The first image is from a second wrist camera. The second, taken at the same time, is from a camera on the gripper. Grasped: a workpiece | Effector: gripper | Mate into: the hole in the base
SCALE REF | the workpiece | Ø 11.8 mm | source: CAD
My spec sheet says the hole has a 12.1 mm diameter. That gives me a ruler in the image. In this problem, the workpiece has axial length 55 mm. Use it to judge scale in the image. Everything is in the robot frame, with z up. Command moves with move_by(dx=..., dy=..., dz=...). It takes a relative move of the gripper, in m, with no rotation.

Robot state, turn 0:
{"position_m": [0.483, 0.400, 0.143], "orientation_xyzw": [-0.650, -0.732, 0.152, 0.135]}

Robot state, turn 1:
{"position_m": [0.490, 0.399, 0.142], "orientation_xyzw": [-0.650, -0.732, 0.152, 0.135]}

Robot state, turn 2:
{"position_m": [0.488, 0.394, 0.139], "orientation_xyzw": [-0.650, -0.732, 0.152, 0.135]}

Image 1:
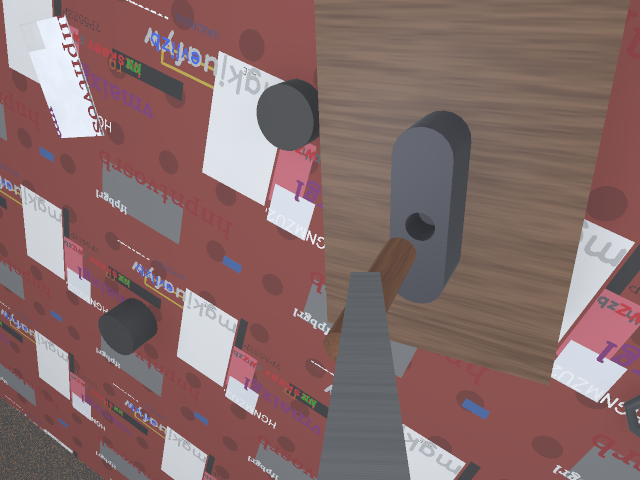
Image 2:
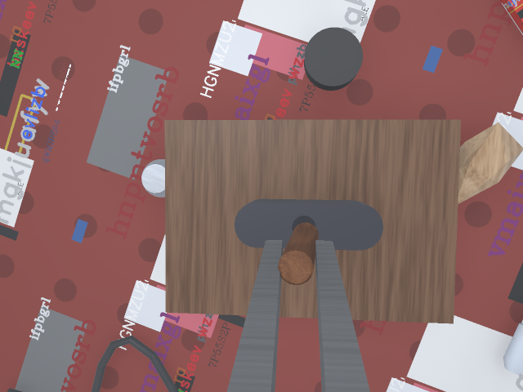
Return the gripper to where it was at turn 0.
move_by(dx=-0.005, dy=0.006, dz=0.004)
